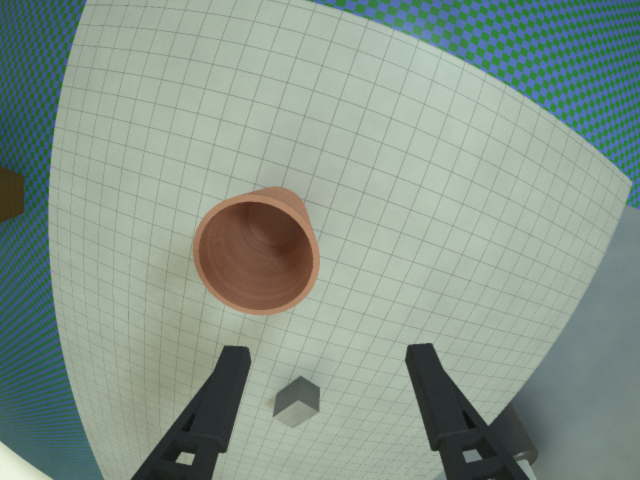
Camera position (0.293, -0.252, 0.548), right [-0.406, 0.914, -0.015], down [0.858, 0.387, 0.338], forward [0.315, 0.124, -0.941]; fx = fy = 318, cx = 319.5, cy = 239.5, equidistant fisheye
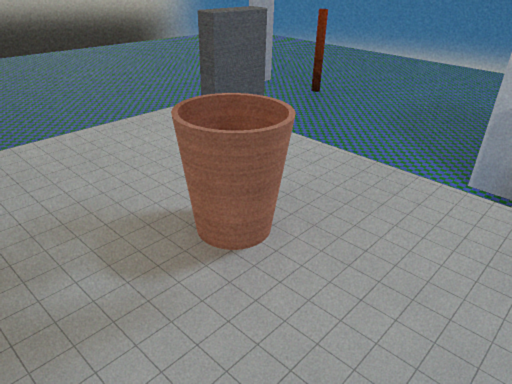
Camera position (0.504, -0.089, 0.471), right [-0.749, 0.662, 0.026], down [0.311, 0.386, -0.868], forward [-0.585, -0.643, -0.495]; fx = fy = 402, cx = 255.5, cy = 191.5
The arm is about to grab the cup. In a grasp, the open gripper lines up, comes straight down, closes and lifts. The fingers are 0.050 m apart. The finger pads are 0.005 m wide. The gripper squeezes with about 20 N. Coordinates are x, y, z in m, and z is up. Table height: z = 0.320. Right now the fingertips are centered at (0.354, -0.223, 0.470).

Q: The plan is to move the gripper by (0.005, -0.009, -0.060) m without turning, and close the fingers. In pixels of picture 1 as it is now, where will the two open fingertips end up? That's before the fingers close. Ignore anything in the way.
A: (254, 275) and (357, 274)

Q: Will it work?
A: No

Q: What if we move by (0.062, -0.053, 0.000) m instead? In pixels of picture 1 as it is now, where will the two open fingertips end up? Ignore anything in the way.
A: (106, 393) and (203, 412)
